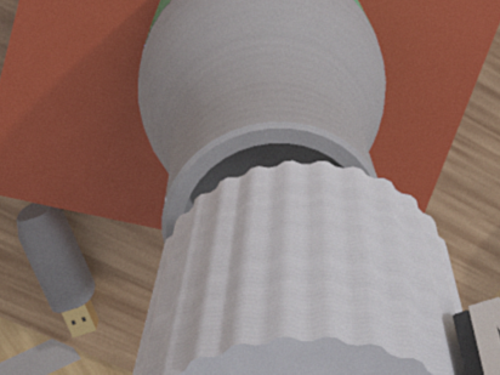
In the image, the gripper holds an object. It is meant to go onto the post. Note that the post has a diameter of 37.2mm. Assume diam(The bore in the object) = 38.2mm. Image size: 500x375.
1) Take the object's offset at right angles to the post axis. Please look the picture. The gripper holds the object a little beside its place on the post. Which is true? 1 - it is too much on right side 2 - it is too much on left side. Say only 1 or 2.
1

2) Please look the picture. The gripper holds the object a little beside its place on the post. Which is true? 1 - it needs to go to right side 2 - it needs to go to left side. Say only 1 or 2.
2

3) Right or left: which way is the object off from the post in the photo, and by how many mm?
Right, 4 mm

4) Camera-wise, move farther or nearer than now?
Nearer

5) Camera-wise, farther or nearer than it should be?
Farther

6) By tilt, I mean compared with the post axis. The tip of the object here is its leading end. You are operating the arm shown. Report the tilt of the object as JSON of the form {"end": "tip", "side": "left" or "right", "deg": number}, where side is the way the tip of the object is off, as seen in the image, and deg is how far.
{"end": "tip", "side": "right", "deg": 6}

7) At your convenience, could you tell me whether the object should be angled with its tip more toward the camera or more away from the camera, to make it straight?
Away

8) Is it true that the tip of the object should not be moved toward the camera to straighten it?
Yes

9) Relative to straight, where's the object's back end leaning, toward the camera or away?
It's leaning away from the camera.
